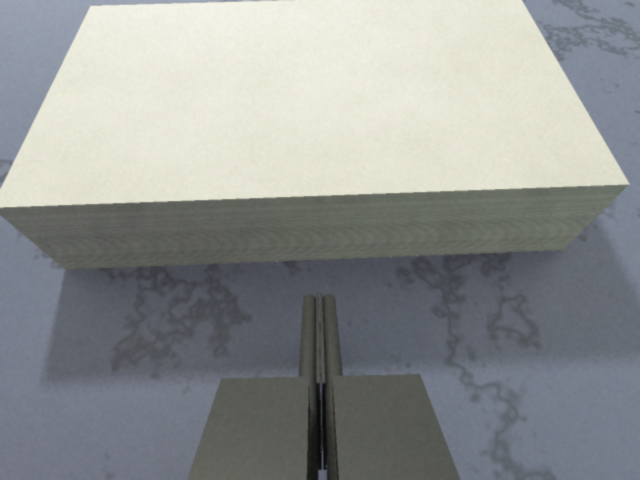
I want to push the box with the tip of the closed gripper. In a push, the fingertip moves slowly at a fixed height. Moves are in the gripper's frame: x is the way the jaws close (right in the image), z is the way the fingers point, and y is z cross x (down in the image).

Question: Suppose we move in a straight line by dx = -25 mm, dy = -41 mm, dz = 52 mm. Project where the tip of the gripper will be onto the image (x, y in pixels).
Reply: (242, 142)

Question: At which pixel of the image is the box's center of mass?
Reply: (310, 119)

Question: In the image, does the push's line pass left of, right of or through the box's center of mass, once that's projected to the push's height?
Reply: Left of it

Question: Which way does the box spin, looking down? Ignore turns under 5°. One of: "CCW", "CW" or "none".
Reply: CW
